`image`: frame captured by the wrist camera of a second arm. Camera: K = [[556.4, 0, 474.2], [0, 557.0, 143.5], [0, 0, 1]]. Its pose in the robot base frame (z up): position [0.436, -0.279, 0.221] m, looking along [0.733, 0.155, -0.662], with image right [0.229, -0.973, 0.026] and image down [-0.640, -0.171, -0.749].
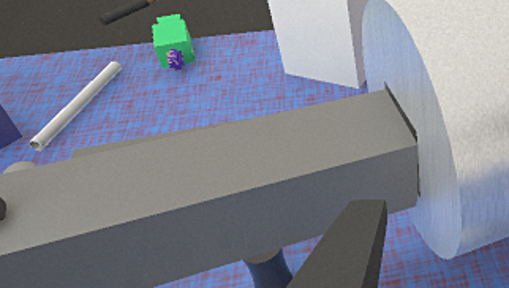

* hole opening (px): (402, 139)
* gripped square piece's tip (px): (401, 147)
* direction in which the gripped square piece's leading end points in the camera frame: [0.90, -0.25, 0.37]
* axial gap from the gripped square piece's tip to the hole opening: 0.8 mm
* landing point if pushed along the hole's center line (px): (403, 147)
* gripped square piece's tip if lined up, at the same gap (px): (400, 140)
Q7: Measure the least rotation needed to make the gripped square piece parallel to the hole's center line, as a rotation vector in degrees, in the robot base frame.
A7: [-2, -1, 0]
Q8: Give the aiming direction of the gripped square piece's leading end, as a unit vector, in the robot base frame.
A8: [0.63, -0.77, -0.04]
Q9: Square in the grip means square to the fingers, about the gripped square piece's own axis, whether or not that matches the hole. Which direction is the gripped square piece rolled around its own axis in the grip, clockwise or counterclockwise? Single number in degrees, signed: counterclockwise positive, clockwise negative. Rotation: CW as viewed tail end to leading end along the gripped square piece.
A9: 0
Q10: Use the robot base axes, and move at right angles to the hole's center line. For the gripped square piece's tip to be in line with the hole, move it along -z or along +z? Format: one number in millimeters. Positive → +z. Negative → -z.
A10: 3.7
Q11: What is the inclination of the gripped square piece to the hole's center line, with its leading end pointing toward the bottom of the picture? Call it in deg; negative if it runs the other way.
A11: 2
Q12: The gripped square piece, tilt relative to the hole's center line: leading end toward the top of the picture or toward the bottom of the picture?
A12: down
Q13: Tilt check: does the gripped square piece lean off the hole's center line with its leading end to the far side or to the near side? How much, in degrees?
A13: far side, 1°
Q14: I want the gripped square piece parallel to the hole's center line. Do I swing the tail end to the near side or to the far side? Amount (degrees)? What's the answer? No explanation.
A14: far side, 1°
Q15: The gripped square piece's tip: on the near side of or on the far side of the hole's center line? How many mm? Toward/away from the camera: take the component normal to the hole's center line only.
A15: Can't tell exactly from this view: somewhere between 7.0 mm to the near side and 5.0 mm to the far side. I'd look again from closer, or from another side.
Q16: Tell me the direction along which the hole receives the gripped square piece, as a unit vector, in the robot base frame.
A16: [0.63, -0.77, 0.00]
